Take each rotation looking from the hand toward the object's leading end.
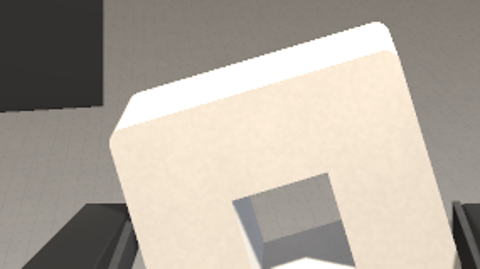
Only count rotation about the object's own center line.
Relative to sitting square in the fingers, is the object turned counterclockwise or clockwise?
Counterclockwise
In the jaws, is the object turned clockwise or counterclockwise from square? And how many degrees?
17° counterclockwise
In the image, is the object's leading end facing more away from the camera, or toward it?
Away
